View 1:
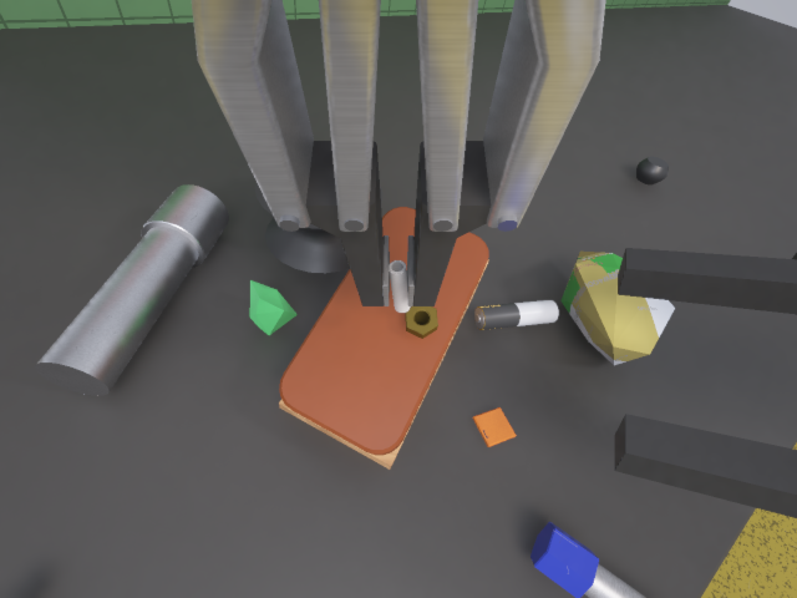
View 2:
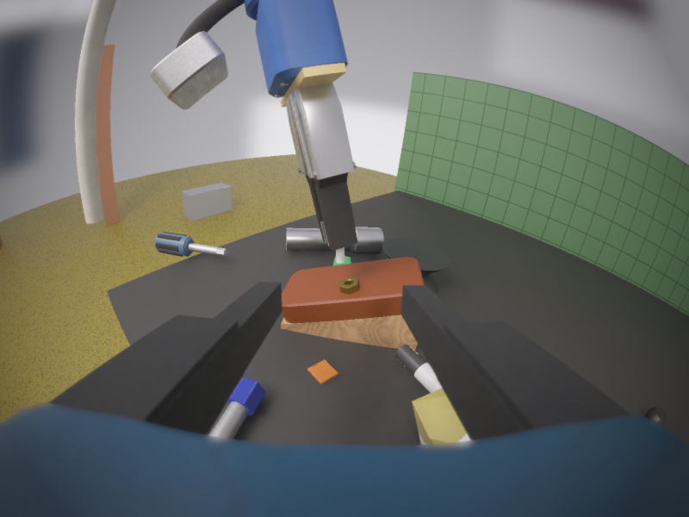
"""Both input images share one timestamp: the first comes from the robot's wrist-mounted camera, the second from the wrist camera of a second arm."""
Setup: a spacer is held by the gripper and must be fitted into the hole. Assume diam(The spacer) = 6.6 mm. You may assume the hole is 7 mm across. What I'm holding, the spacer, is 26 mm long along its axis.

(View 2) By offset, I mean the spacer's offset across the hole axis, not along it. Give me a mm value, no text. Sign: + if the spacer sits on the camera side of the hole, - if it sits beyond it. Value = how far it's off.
-8.5
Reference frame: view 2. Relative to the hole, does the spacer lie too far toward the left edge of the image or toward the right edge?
It lies too far toward the left edge.
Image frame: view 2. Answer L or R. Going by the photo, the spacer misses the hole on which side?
L
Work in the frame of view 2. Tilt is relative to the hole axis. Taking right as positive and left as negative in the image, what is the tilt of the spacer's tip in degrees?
-9°
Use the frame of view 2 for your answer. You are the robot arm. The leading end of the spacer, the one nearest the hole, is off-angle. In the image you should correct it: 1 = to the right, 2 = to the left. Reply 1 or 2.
1
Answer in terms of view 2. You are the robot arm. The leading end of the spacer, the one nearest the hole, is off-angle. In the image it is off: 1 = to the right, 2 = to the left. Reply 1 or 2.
2
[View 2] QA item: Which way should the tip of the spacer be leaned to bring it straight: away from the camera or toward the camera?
The tip should be leaned 7° away from the camera.
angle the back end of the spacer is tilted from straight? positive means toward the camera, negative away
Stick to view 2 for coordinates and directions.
-7°
